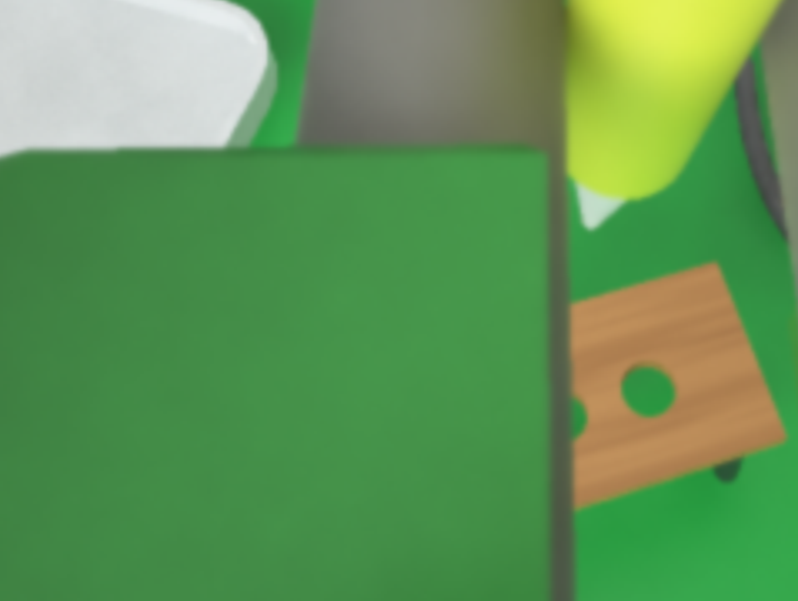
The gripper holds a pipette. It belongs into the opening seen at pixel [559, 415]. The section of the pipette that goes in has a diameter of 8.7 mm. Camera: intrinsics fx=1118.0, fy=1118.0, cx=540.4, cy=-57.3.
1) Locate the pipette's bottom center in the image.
(591,220)
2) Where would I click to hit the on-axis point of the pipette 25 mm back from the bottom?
(610,163)
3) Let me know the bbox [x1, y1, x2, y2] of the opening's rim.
[531, 387, 587, 445]
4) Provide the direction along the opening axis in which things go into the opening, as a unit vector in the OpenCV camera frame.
[0.04, 0.63, 0.78]
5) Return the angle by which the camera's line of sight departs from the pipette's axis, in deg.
12
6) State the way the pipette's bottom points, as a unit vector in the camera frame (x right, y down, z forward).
[-0.03, 0.43, 0.90]
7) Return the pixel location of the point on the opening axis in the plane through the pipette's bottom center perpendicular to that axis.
(536,185)
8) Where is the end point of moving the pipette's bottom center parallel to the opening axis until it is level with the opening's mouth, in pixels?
(595,441)
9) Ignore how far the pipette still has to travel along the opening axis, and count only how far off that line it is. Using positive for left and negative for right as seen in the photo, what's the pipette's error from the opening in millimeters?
-5.7 mm
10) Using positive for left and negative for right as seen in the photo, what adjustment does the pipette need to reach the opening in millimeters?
+5.7 mm
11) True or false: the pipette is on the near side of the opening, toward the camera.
True
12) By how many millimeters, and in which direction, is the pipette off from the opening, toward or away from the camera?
4.5 mm toward the camera
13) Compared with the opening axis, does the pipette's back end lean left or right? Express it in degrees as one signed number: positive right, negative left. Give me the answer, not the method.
3
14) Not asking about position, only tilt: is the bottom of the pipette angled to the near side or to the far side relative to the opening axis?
Far side
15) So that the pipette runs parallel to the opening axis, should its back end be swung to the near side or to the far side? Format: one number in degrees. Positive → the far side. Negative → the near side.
14
